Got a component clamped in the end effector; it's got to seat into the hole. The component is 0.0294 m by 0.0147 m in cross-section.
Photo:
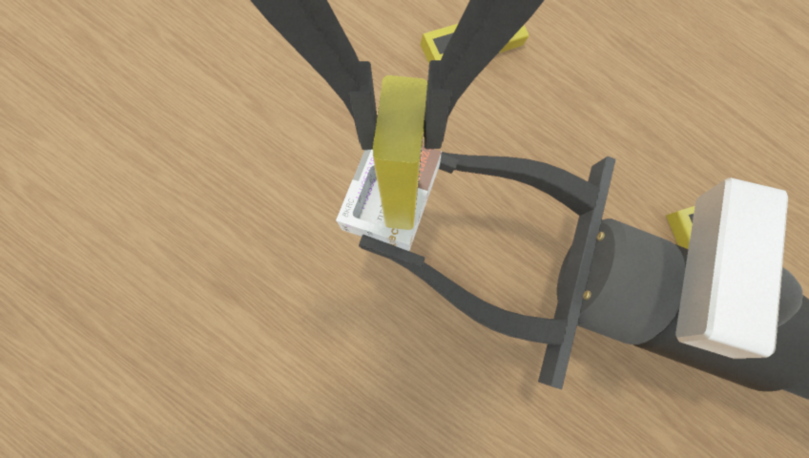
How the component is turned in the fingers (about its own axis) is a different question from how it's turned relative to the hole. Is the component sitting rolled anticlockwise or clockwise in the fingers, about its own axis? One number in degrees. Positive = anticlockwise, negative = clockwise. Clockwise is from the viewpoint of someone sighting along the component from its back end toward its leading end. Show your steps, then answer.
Across its leading end, its midline runs from (387, 199) to (416, 202)
Square in the fingers, that would run from (387, 201) to (416, 200)
So it's rolled about 7° clockwise
=> -7

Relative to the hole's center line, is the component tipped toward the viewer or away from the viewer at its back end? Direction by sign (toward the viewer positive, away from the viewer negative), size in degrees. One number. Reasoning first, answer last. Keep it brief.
Leading end at (402, 201)
50 mm back along its center line: (401, 161)
If it were straight, that would be at (399, 159)
The difference has a component of 2.5 px toward the viewer
At about 2.35 px/mm, that's 2.5 / 2.35 = 1.1 mm
Its back end leans asin(1.1 / 50) = 1° that way, so its leading end points away from the viewer
=> 1

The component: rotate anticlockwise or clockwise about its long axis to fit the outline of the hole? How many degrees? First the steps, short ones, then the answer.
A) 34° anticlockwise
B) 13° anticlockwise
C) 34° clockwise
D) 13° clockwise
Across its leading end, its midline runs from (387, 199) to (416, 202)
Matched to the hole, that would run from (388, 196) to (415, 205)
So it's rolled about 13° anticlockwise
=> D

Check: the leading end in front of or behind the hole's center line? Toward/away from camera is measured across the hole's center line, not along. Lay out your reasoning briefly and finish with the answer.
Leading end at (402, 201), hole at (375, 194)
Gap along the axis ≈ 1.4 mm
Pushed straight in, it lands at (402, 201)
Its miss has a component of 11.3 px toward the viewer
Scale that way ≈ 1.84 px/mm
Offset = 11.3 / 1.84 = 6.1 mm
=> In front

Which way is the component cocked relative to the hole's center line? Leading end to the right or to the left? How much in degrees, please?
1° left
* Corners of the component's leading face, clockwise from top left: (391, 172), (419, 175), (413, 230), (384, 227)
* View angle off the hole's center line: 21°
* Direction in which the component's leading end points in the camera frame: [0.00, 0.25, 0.97]
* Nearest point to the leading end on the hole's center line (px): (375, 193)
